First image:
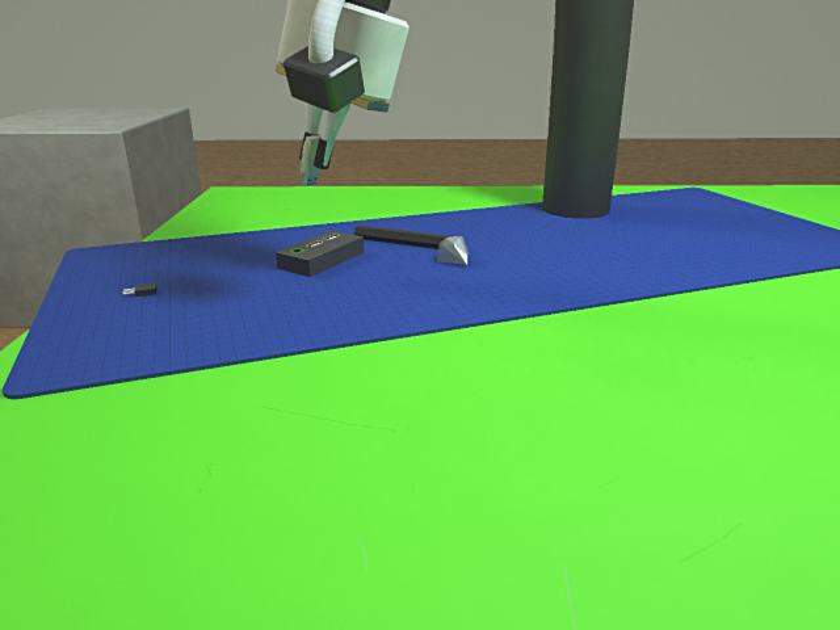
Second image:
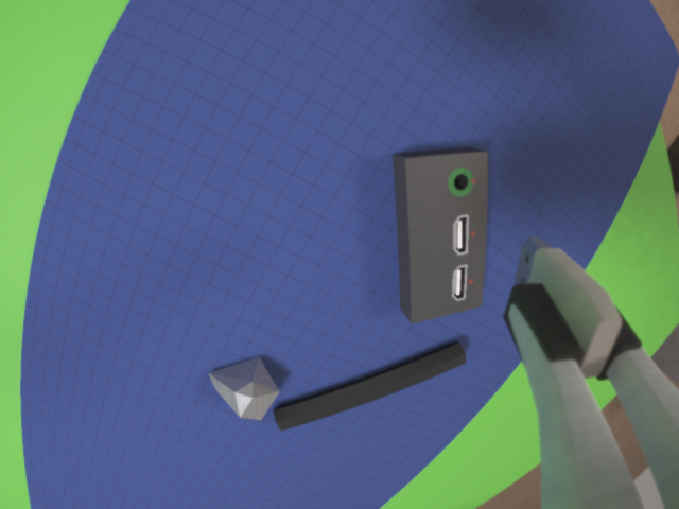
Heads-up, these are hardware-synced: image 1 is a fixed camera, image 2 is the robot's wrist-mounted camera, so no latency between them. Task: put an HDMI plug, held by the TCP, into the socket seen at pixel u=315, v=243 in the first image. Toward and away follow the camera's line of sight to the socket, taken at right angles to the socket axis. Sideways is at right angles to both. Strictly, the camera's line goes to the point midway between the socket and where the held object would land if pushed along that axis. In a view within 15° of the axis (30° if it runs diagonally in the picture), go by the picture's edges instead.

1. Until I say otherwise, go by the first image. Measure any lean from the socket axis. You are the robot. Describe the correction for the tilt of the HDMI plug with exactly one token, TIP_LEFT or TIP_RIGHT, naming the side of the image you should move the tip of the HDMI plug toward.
TIP_RIGHT
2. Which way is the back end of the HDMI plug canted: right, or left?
It's canted right.
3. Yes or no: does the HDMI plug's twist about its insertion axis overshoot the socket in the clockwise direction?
Yes
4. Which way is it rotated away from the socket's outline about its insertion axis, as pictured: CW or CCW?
CW
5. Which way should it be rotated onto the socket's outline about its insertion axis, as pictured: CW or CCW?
CCW
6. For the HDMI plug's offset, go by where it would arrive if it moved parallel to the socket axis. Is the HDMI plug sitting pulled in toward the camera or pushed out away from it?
Pulled in toward the camera, 14.7 mm.
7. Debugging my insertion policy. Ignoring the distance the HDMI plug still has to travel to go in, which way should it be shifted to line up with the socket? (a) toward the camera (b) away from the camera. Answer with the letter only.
b
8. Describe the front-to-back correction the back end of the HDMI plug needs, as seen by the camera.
Leaning away from the camera
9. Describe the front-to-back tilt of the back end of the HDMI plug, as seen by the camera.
Leaning toward the camera
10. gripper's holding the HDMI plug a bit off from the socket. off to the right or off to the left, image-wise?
to the left
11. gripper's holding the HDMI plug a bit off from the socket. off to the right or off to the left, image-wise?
to the left
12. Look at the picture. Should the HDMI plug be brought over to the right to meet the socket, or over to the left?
right
